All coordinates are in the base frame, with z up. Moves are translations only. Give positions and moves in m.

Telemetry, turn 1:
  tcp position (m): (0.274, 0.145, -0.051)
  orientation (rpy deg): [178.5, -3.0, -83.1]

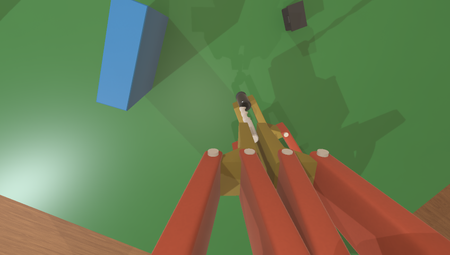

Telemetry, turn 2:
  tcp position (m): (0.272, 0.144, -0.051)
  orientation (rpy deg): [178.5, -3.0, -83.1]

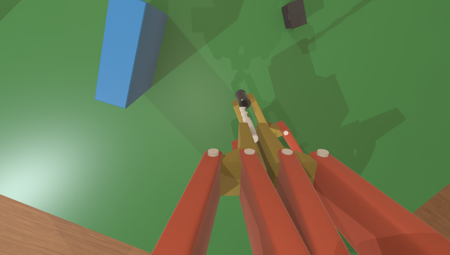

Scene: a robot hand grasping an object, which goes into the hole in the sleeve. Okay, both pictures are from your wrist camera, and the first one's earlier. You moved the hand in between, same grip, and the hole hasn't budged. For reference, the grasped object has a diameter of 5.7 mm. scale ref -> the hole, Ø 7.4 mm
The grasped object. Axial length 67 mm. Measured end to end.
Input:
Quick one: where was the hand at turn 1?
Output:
(0.274, 0.145, -0.051)
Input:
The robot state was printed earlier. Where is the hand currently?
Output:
(0.272, 0.144, -0.051)
